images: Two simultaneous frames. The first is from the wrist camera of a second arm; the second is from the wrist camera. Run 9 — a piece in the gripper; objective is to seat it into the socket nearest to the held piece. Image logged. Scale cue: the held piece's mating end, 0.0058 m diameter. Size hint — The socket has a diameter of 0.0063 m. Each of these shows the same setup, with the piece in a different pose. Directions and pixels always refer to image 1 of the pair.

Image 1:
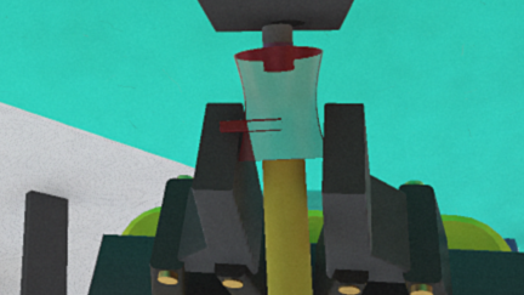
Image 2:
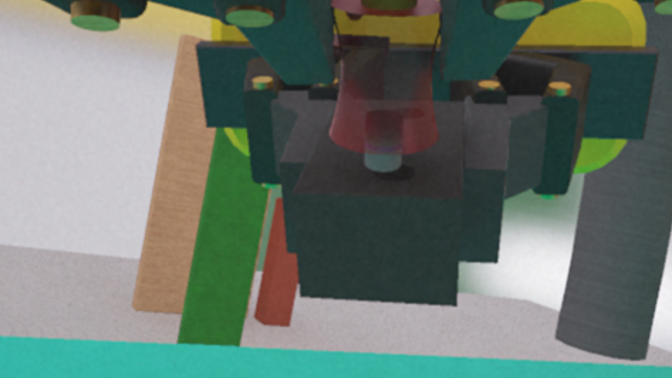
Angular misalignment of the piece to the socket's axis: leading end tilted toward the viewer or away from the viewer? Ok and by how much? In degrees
1° away
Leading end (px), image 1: [277, 27]
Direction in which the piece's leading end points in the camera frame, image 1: [-0.04, -1.00, 0.07]

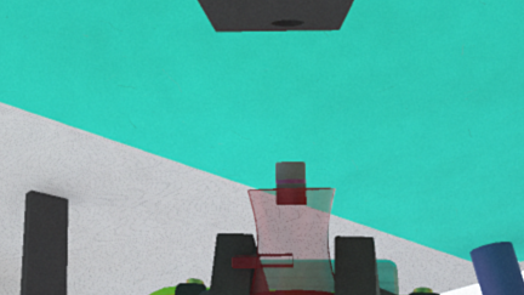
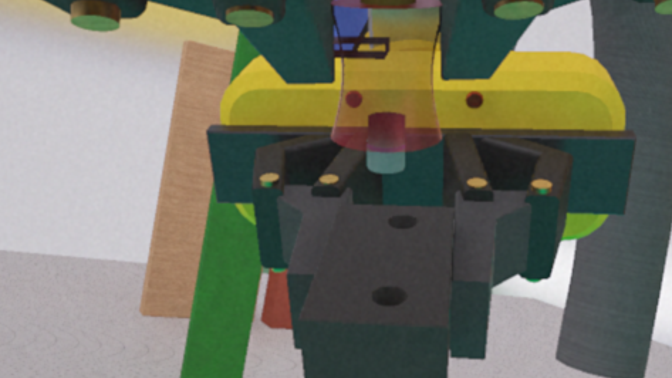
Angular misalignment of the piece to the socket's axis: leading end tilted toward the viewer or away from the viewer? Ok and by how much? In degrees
6° away
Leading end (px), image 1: [290, 162]
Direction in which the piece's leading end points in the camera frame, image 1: [-0.02, -0.99, 0.16]

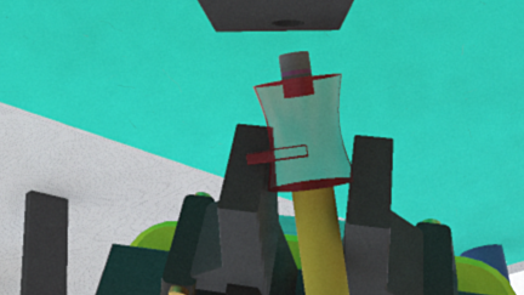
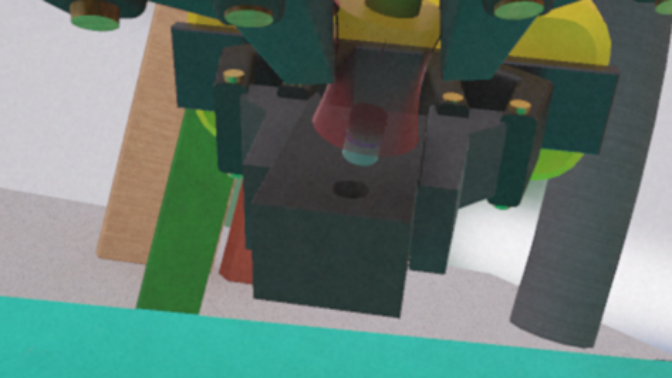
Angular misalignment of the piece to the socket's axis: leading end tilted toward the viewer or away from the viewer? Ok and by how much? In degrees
3° toward
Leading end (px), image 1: [293, 53]
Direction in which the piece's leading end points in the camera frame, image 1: [-0.14, -0.99, 0.02]

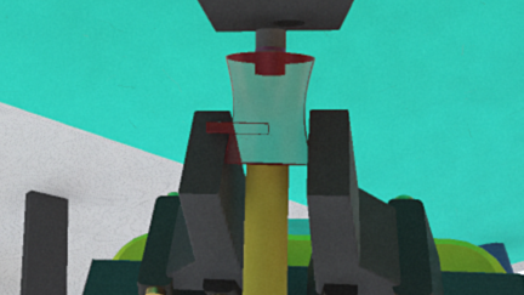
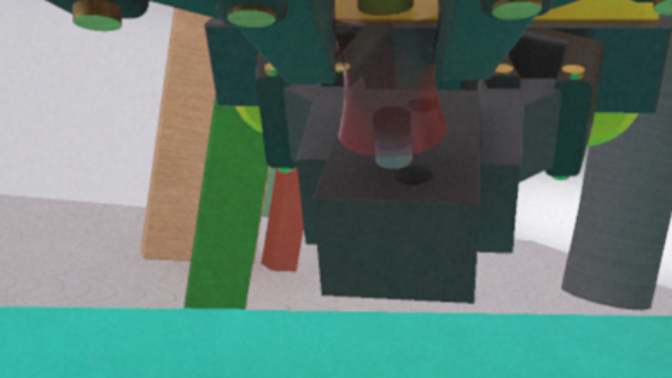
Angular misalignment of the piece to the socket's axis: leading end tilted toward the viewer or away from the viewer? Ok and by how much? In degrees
0°
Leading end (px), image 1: [270, 31]
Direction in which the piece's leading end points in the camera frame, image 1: [0.03, -1.00, 0.05]
